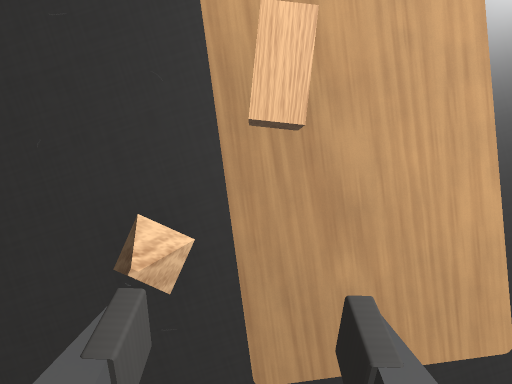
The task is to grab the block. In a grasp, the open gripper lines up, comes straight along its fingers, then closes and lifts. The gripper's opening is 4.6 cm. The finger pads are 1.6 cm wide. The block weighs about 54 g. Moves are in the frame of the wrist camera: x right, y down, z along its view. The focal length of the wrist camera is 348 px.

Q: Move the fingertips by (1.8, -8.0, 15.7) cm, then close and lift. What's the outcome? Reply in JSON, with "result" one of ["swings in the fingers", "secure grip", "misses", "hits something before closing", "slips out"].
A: {"result": "secure grip"}
